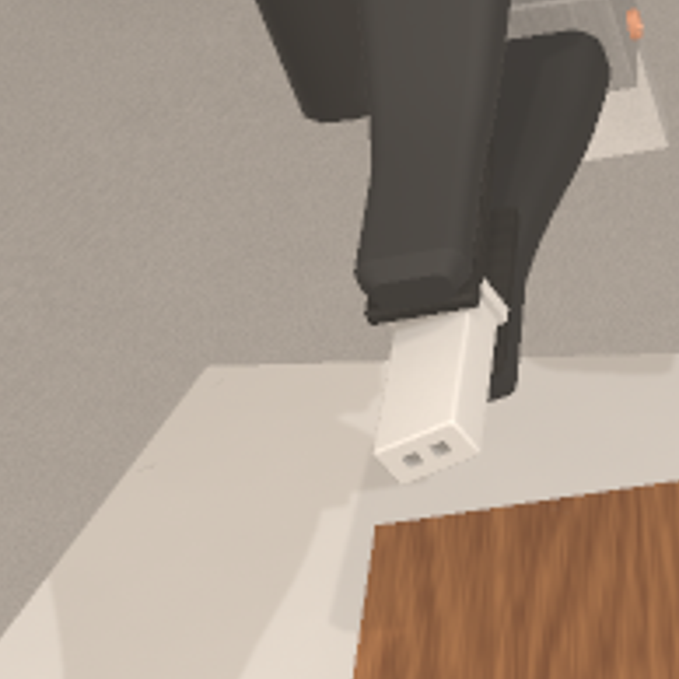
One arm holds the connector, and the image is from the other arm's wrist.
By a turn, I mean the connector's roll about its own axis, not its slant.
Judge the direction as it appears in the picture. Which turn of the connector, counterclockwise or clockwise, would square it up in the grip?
Clockwise

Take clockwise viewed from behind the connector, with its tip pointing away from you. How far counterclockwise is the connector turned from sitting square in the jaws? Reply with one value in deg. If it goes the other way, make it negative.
-15

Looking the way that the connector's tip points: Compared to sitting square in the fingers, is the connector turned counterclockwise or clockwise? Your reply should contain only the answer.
Clockwise
